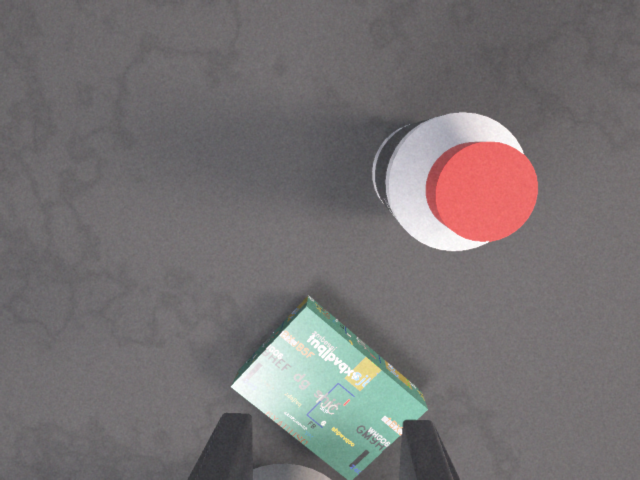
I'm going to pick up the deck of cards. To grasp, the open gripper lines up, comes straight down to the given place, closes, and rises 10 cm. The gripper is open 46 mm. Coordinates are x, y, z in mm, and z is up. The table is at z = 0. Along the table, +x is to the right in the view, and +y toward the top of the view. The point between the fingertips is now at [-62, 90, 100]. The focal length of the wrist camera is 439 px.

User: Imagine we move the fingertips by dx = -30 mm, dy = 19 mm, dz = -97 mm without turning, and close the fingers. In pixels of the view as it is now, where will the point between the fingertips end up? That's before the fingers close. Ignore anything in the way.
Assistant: [272, 290]

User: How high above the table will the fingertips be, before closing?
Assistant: 3 mm

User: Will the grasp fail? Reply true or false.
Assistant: true

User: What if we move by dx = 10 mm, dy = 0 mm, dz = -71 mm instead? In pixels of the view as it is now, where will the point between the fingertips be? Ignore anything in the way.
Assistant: [349, 348]

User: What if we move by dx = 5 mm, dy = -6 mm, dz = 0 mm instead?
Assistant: [343, 468]

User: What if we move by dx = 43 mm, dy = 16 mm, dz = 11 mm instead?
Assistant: [479, 429]

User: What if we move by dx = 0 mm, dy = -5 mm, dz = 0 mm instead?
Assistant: [326, 465]

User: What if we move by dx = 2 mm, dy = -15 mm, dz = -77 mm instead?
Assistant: [333, 370]

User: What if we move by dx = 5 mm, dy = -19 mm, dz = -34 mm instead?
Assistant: [339, 434]

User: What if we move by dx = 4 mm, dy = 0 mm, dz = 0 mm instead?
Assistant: [337, 451]
